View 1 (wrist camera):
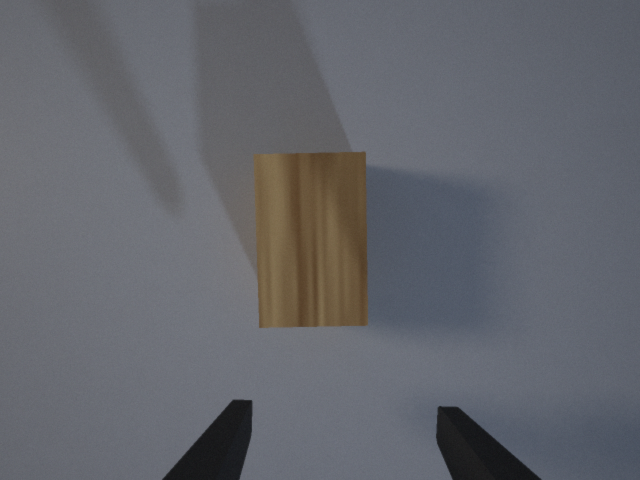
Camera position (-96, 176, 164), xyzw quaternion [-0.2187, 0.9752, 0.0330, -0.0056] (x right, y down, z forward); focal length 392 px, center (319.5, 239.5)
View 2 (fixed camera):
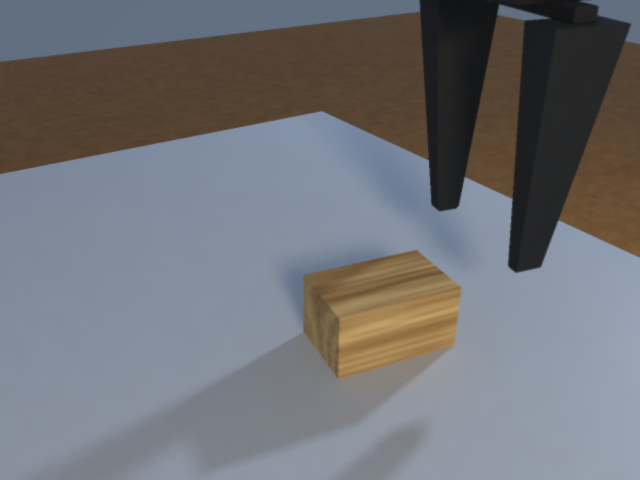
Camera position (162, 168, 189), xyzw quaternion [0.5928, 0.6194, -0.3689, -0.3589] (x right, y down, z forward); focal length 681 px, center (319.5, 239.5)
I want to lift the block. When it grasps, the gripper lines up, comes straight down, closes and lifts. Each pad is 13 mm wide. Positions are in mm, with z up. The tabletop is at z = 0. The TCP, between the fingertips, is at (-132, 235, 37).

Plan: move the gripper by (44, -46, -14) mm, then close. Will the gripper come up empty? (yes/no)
no

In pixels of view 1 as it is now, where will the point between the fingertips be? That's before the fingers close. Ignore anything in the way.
(286, 237)
